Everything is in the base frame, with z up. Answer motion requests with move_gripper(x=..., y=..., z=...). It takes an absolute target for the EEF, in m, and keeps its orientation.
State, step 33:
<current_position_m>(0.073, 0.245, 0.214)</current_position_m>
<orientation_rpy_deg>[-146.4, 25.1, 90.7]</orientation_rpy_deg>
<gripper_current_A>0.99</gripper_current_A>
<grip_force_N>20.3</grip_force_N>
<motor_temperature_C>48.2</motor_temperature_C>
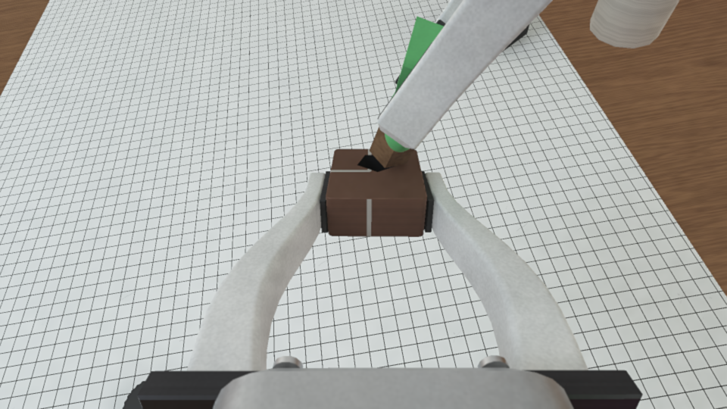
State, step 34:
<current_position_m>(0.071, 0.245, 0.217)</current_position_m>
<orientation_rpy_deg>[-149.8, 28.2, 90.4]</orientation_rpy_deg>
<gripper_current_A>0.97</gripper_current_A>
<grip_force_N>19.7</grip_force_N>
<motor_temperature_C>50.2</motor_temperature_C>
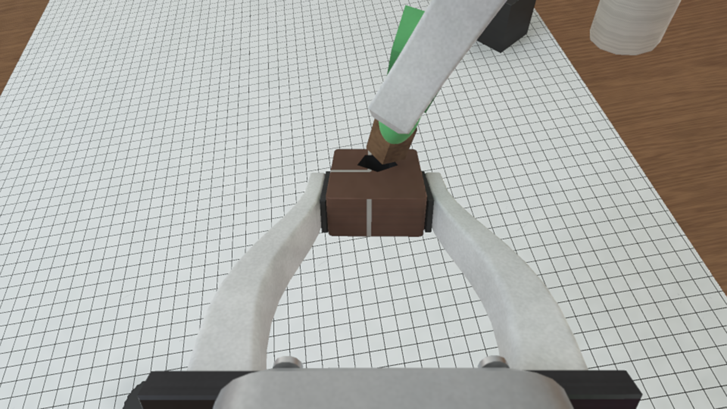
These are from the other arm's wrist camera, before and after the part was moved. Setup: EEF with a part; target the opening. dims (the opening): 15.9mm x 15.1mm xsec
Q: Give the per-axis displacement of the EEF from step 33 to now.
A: (-0.002, 0.000, 0.003)
